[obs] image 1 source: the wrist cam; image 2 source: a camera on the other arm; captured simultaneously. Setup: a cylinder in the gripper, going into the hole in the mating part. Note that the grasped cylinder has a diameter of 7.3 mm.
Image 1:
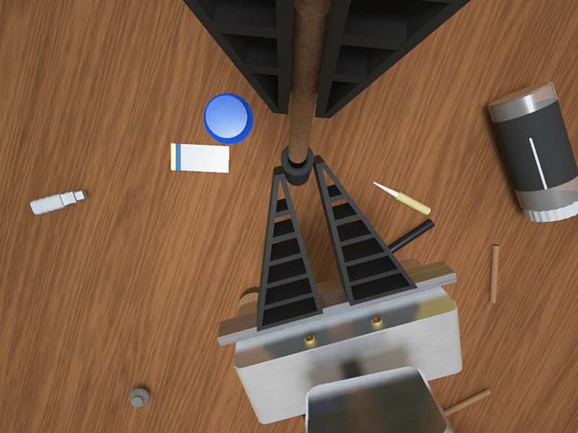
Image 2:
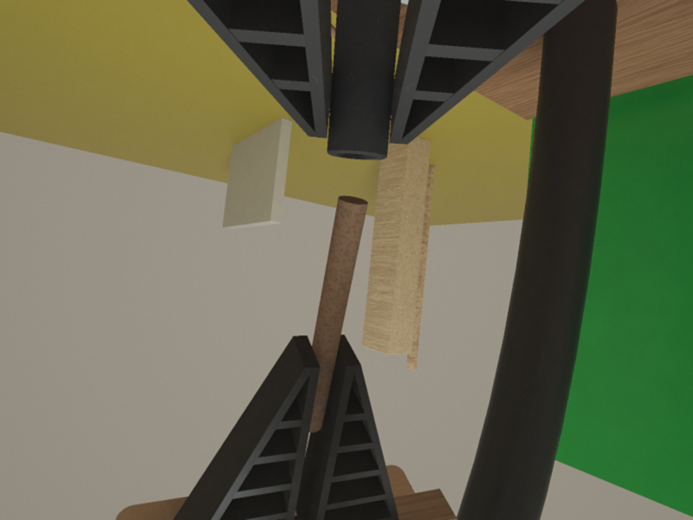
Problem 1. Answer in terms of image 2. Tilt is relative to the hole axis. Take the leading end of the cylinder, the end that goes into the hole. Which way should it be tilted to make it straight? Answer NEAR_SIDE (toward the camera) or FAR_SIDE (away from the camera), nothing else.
FAR_SIDE
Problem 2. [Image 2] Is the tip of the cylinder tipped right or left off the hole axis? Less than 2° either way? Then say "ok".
Right
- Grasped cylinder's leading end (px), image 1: (297, 154)
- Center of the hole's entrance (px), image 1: (297, 158)
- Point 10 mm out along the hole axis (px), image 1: (297, 154)
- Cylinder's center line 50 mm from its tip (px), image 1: (306, 69)
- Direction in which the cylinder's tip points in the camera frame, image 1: [-0.02, 0.26, 0.97]
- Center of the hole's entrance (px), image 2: (356, 156)
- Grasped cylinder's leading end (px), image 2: (353, 200)
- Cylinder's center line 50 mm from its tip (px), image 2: (320, 370)
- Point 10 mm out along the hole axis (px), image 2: (353, 199)
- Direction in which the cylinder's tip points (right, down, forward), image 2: [0.18, -0.91, -0.37]
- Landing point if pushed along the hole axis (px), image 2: (356, 156)
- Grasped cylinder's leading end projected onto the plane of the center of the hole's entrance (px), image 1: (297, 158)
